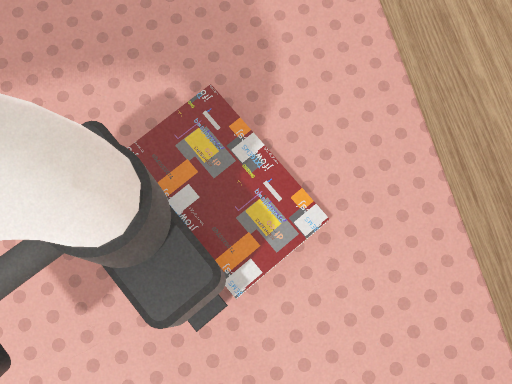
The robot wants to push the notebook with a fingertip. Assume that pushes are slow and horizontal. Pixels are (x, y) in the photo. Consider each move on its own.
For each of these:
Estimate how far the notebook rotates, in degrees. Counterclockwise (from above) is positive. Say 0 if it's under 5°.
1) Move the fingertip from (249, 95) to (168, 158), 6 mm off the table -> 40
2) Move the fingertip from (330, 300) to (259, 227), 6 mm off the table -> 0
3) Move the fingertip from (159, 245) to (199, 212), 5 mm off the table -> 0
